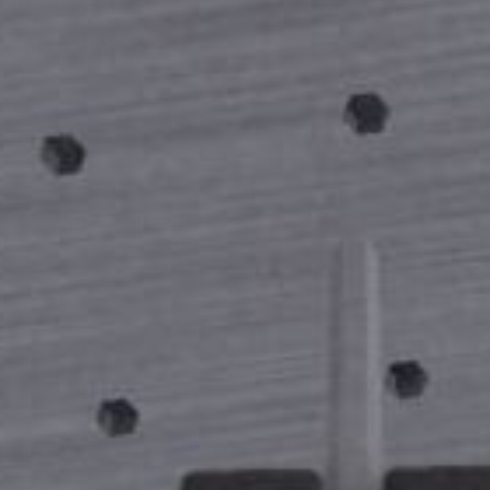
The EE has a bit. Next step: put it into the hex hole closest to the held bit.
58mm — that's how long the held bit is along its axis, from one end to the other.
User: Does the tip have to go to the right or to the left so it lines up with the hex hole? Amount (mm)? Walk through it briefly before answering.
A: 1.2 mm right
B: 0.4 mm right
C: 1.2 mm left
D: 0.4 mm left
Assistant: Tip at [354, 252], hex hole at [366, 113]
Gap along the axis ≈ 20.8 mm
Pushed straight in, it lands at [352, 152]
Its miss has a component of 14.8 px to the left
Scale that way ≈ 11.89 px/mm
Offset = 14.8 / 11.89 = 1.2 mm
Final answer: A
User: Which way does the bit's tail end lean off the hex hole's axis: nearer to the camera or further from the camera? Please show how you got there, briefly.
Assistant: If it were straight, the bit would be seen about 24° from end-on
It's seen about 21° from end-on
Its tail end leans 24 - 21 = 3° nearer to the camera, so its tip points further from the camera
Final answer: Nearer
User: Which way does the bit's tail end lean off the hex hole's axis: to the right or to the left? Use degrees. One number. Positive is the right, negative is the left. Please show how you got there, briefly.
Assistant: Tip at [354, 252]
30 mm back along its center line: [354, 423]
If it were straight, that would be at [359, 442]
The difference has a component of 4.1 px to the left
At about 15.77 px/mm, that's 4.1 / 15.77 = 0.3 mm
Its tail end leans asin(0.3 / 30) = 1° that way, so its tip points to the right
Final answer: -1
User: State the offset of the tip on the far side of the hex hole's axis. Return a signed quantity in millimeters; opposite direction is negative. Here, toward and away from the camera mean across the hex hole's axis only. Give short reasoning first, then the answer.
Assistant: Tip at [354, 252], hex hole at [366, 113]
Gap along the axis ≈ 20.8 mm
Pushed straight in, it lands at [352, 152]
Its miss has a component of 38.4 px further from the camera
Scale that way ≈ 11.13 px/mm
Offset = 38.4 / 11.13 = 3.5 mm
Final answer: 3.5
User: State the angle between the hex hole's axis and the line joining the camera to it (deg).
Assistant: 20 deg
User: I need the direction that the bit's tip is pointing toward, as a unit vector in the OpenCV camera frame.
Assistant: [-0.01, -0.35, 0.94]
